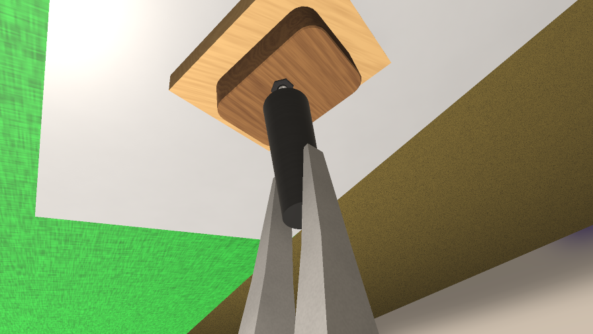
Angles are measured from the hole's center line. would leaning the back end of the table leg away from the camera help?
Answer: yes
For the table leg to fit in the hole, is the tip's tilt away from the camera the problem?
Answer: Yes
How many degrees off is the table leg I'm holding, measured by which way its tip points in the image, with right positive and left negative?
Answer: 2.2°
